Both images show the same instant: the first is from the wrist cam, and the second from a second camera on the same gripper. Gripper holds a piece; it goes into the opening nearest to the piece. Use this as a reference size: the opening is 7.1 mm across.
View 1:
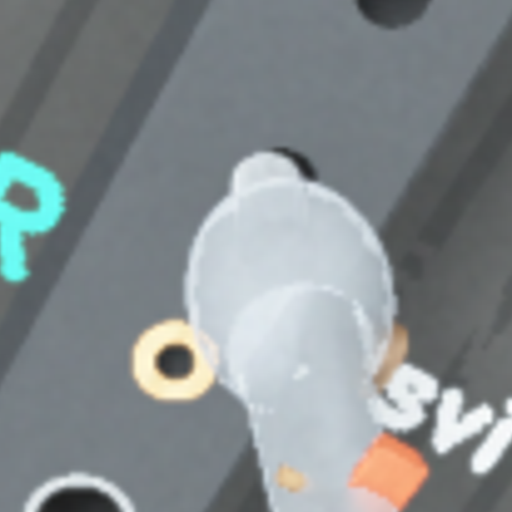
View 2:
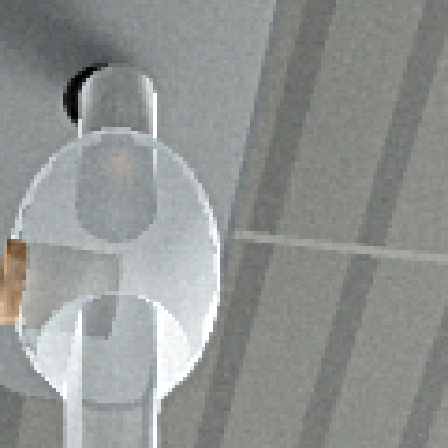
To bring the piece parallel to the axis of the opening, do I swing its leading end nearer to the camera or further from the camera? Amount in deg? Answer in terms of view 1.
Further, 2°
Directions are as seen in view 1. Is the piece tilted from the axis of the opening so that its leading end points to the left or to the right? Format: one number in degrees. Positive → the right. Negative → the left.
-1
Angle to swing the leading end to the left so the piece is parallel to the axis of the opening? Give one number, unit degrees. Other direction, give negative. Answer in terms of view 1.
-1
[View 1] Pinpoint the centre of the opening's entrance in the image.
(279, 184)
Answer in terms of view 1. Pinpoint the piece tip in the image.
(265, 185)
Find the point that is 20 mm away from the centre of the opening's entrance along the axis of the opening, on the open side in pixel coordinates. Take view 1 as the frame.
(294, 257)
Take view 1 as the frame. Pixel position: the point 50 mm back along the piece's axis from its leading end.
(319, 435)
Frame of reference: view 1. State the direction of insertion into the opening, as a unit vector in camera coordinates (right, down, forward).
[0.01, -0.41, 0.91]
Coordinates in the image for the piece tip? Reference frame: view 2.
(118, 96)
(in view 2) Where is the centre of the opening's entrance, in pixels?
(104, 99)
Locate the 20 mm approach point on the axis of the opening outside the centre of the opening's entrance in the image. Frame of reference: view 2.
(108, 237)
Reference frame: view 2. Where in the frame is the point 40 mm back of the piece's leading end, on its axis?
(112, 382)
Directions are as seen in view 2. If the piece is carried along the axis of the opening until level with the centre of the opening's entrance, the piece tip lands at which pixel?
(118, 94)
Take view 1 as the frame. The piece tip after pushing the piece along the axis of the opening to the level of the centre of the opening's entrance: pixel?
(265, 184)
